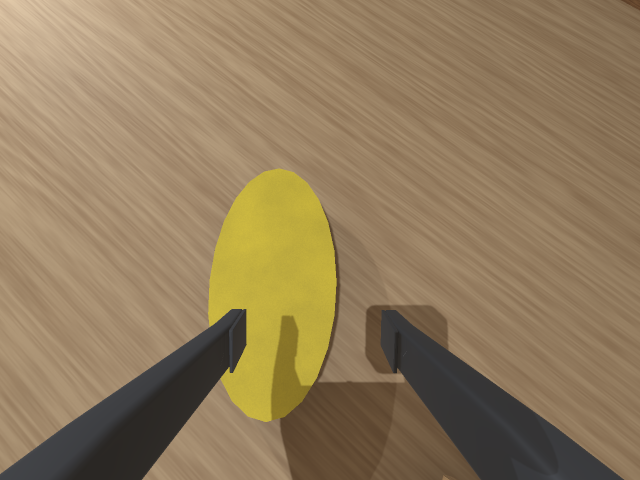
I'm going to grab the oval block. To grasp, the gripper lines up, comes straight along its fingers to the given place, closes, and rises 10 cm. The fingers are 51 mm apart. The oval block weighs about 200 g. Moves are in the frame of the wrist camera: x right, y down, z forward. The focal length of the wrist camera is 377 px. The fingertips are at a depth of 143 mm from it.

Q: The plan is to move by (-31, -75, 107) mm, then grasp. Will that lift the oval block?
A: No

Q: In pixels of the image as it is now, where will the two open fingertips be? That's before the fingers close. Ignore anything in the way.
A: (231, 176) and (308, 177)

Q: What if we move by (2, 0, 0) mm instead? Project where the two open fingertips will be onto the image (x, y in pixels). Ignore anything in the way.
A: (250, 326) and (385, 327)

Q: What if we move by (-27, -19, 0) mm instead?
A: (175, 276) and (309, 278)
